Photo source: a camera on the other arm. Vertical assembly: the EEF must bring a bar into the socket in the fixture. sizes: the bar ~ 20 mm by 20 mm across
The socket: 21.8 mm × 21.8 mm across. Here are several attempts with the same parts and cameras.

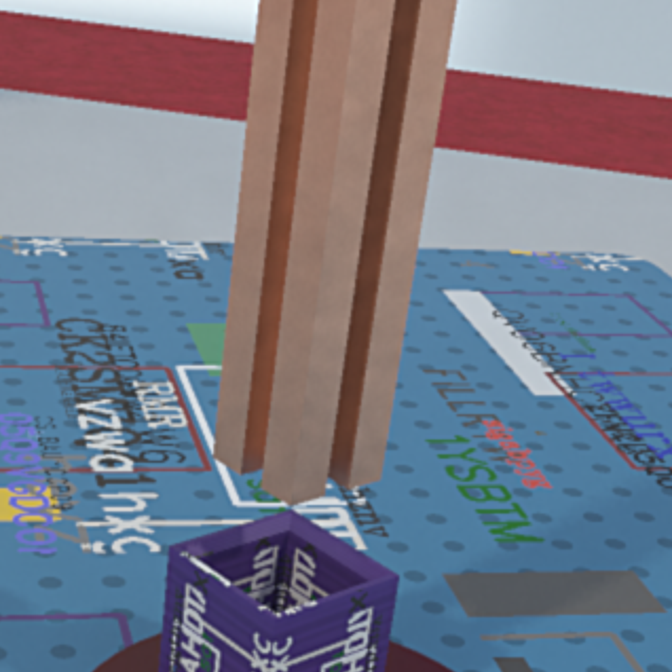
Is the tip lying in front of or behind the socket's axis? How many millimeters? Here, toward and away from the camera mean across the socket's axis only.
0.1 mm in front

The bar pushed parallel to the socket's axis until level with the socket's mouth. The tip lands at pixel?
(285, 561)

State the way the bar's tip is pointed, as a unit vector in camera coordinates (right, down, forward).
[-0.10, 0.87, 0.49]

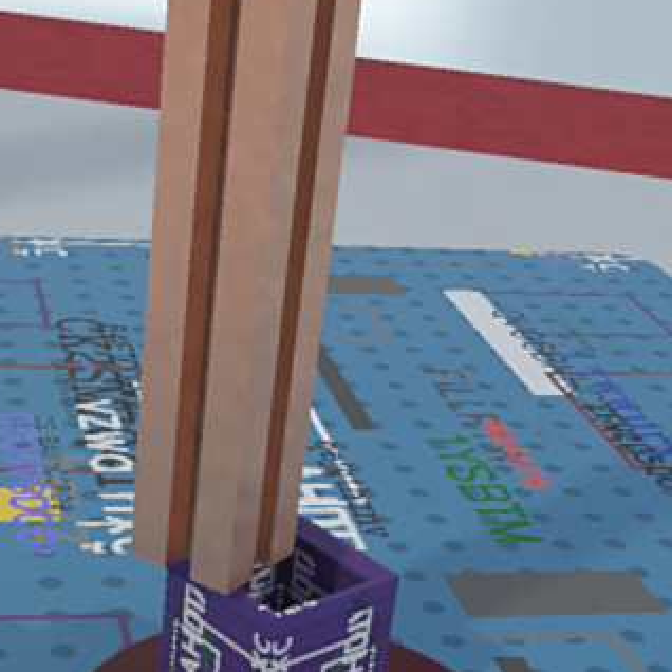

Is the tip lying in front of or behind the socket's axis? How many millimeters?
2.7 mm in front

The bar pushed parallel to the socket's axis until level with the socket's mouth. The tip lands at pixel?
(211, 560)

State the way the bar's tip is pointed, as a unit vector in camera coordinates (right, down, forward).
[-0.09, 0.87, 0.49]

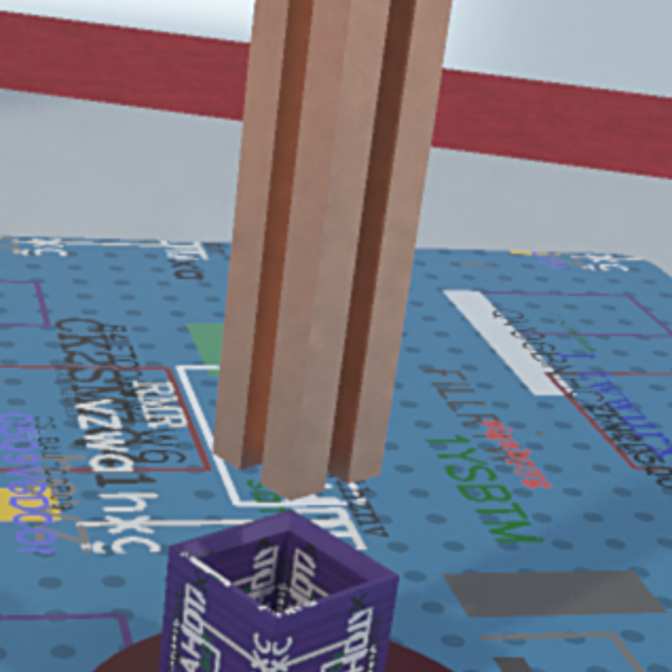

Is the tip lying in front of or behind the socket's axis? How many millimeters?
0.0 mm

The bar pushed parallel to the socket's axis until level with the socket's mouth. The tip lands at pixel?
(284, 560)

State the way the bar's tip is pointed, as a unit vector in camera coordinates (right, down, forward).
[-0.09, 0.87, 0.49]

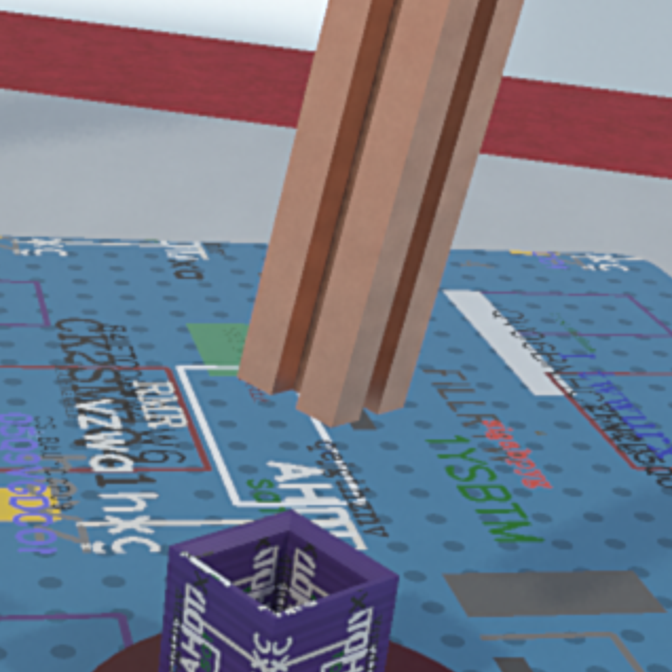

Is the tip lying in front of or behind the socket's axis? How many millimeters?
2.2 mm behind

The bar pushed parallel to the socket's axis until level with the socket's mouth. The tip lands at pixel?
(299, 556)

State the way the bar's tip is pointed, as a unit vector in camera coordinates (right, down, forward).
[-0.22, 0.86, 0.47]

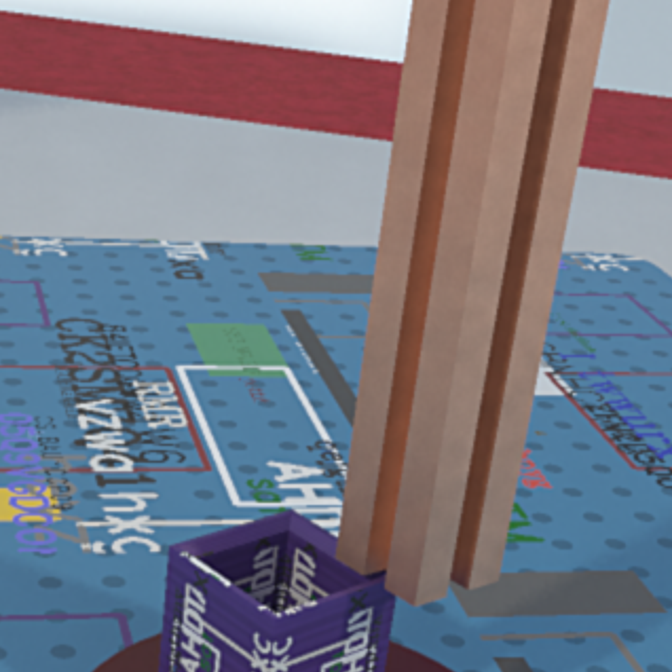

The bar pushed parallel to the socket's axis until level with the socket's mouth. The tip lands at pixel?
(415, 573)

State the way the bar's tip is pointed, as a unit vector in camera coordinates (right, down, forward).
[-0.09, 0.89, 0.45]

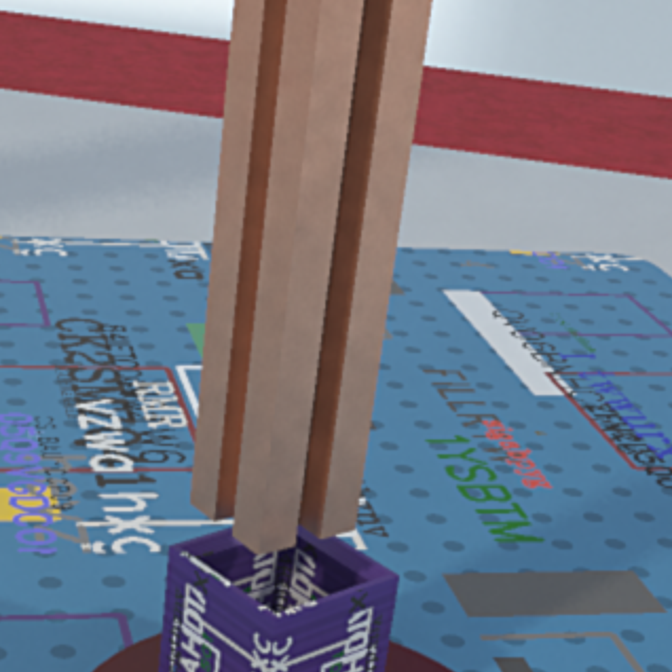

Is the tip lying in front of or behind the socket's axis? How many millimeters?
2.7 mm in front

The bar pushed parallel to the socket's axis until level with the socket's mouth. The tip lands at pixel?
(266, 566)

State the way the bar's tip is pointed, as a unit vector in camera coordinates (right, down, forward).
[-0.09, 0.87, 0.49]

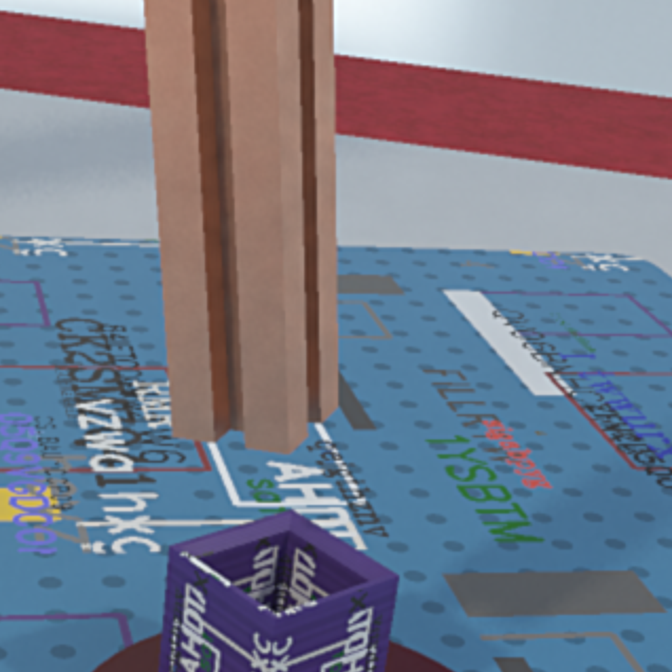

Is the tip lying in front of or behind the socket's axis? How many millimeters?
7.1 mm in front

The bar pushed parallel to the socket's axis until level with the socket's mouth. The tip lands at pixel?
(240, 575)

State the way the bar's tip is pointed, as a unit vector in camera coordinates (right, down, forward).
[0.04, 0.88, 0.47]
